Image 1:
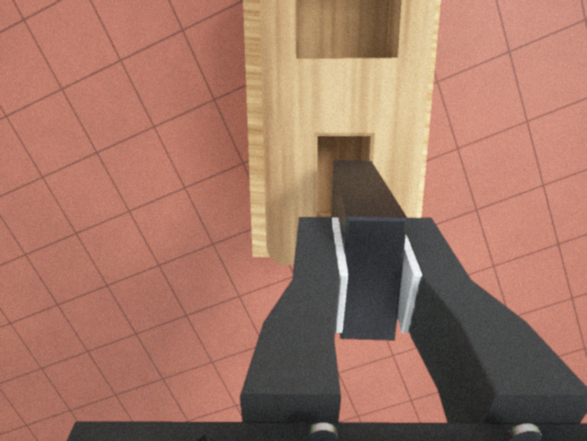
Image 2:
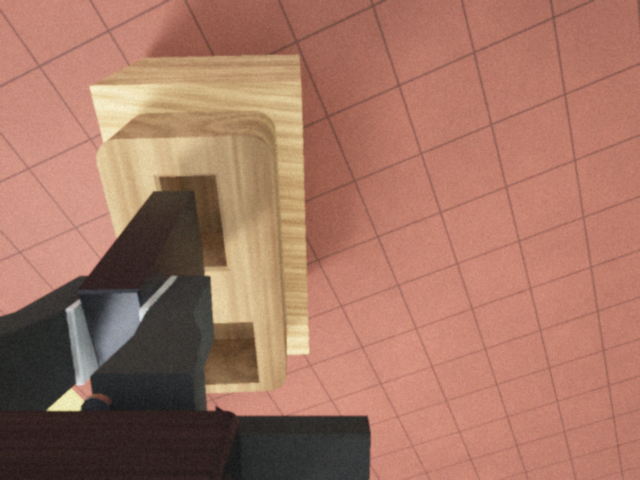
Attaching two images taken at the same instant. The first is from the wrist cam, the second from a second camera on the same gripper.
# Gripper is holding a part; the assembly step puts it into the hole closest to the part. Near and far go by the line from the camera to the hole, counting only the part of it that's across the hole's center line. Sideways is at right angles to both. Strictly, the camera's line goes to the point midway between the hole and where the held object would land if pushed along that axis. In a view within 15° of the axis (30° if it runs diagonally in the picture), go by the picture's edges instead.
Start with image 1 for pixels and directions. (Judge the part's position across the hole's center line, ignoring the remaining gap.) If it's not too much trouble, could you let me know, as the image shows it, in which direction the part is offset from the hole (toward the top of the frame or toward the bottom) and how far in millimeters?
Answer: Toward the bottom of the frame, 4.0 mm

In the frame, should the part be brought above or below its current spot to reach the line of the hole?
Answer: Above

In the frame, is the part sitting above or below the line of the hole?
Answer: Below

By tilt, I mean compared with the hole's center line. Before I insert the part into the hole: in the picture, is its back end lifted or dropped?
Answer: Dropped

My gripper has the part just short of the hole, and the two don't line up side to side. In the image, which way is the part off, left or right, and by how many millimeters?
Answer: Right, 2.2 mm

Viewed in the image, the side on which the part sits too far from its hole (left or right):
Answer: Right
